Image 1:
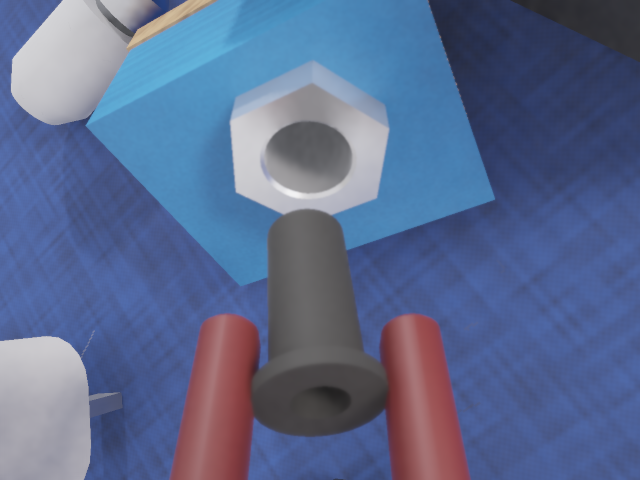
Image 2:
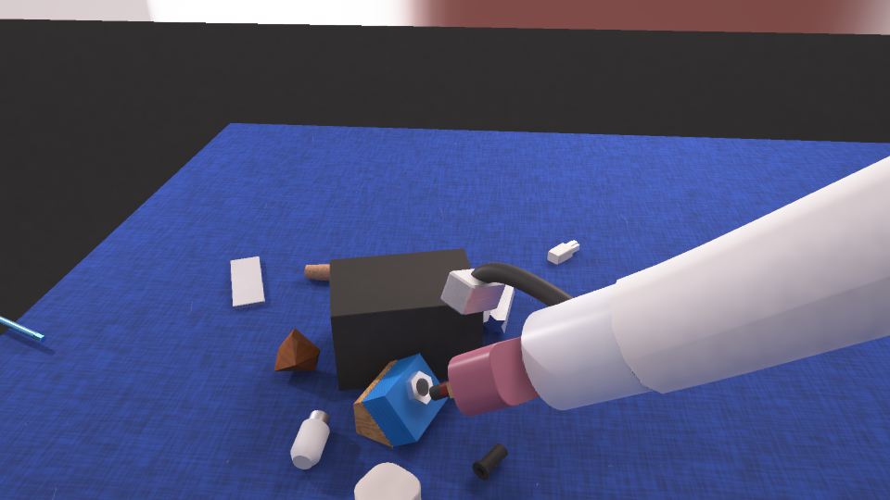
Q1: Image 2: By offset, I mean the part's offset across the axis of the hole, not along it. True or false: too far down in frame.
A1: True

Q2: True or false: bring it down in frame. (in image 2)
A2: False

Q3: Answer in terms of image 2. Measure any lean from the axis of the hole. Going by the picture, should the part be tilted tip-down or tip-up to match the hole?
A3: tip-up

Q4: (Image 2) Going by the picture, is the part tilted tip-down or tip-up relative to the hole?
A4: tip-down

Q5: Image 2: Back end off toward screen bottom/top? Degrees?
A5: Toward screen top, 3°

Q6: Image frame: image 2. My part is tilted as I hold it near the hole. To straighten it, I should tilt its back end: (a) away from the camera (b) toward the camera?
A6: b
